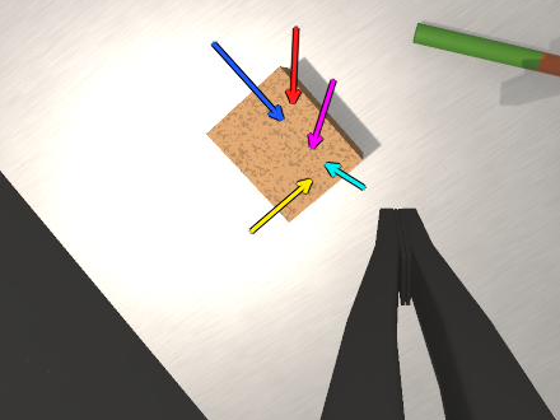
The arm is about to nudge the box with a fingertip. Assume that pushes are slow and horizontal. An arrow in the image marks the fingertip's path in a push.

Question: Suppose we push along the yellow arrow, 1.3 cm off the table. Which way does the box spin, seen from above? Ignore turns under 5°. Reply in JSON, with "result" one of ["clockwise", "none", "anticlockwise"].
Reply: {"result": "anticlockwise"}
